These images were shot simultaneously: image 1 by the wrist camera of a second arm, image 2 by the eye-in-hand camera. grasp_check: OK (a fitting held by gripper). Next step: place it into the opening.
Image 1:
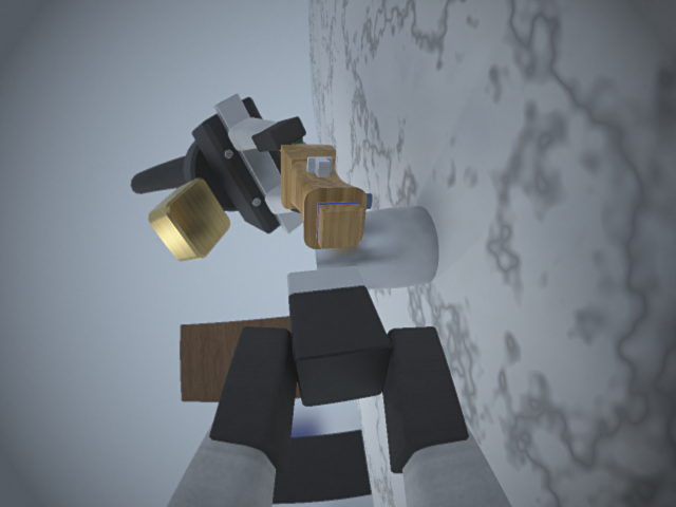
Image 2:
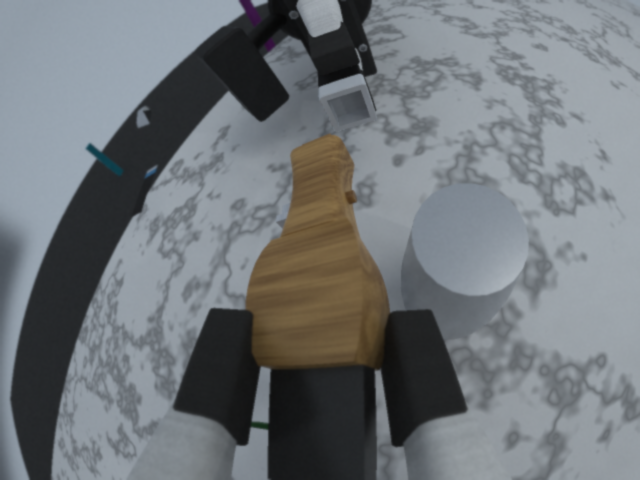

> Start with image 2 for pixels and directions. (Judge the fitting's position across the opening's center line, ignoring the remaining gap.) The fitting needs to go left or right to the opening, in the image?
Right
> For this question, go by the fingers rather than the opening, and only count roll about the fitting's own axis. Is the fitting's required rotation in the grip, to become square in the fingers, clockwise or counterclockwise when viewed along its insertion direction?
Clockwise
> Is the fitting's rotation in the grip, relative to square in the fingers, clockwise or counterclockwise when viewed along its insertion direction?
Counterclockwise
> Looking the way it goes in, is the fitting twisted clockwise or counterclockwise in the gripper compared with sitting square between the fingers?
It's twisted counterclockwise in the gripper.
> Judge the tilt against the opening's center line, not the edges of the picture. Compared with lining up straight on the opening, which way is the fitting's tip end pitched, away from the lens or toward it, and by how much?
Away from the lens, 4°
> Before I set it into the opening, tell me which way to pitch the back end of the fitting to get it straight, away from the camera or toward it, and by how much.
Away from the camera by 4°
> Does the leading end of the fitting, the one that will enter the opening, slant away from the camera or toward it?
away
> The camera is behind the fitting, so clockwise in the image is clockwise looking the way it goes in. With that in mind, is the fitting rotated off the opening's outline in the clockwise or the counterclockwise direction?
It's rotated off in the counterclockwise direction.
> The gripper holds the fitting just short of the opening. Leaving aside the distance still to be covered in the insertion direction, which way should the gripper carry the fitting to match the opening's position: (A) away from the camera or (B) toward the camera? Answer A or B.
B
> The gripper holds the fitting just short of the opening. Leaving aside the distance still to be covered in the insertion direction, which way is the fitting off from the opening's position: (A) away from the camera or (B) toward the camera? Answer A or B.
A
